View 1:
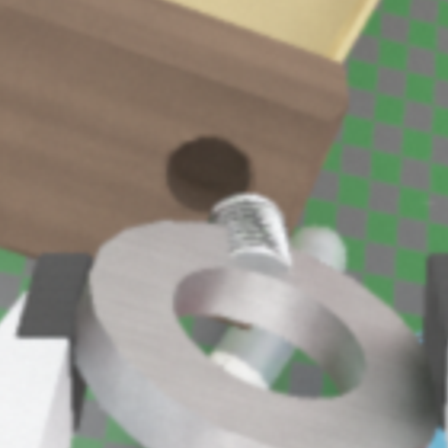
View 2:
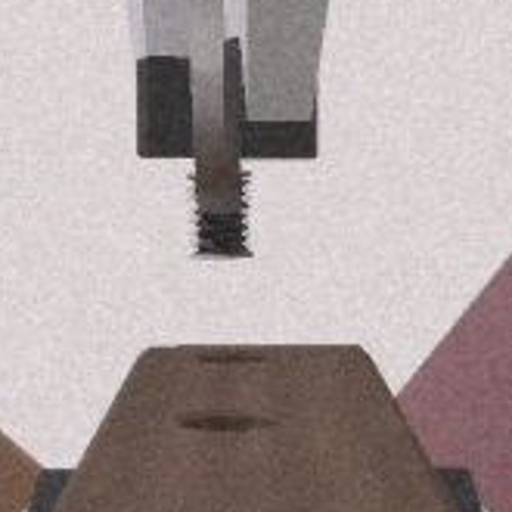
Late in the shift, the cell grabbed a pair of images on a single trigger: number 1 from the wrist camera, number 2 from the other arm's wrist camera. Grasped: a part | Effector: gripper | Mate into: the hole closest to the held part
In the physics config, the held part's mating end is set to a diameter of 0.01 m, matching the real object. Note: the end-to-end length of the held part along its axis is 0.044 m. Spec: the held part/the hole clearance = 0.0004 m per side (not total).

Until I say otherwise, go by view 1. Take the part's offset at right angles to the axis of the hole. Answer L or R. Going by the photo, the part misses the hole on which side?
R
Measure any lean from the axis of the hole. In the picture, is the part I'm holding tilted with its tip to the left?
Yes
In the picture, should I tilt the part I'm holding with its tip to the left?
No
